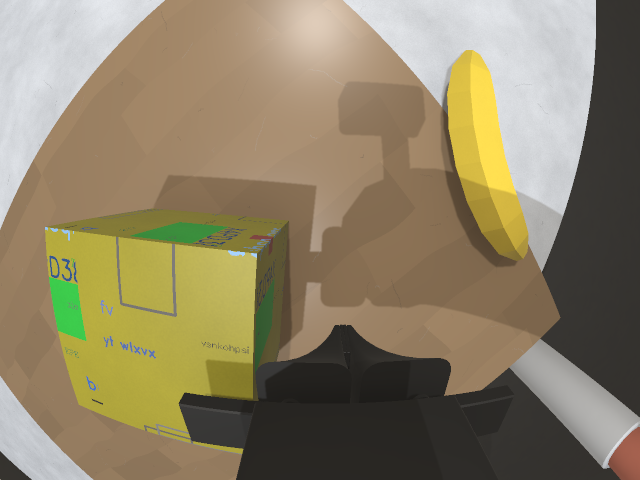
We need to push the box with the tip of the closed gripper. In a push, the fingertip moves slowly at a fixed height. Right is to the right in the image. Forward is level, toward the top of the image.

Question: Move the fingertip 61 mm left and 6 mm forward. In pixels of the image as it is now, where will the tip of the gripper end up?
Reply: (201, 321)

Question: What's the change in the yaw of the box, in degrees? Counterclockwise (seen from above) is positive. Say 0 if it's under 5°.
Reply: 0
